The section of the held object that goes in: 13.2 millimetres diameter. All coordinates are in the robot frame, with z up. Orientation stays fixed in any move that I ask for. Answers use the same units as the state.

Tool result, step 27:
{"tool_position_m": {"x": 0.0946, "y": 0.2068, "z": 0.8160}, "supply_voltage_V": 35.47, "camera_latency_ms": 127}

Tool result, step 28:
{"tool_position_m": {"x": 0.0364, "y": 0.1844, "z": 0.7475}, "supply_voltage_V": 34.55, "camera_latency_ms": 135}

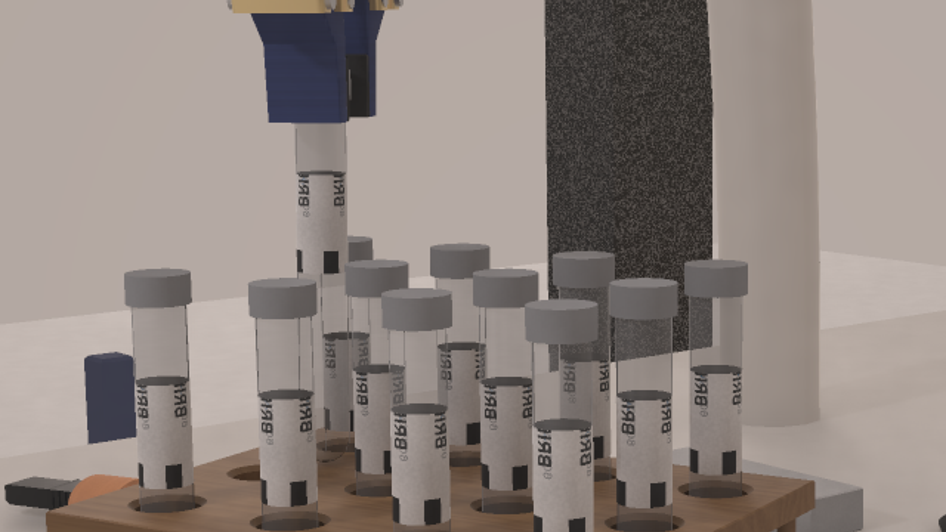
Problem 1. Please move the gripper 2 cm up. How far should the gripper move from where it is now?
{"x": 0.0000, "y": 0.0000, "z": 0.0200}

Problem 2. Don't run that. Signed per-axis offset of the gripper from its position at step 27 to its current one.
{"x": -0.0582, "y": -0.0224, "z": -0.0685}
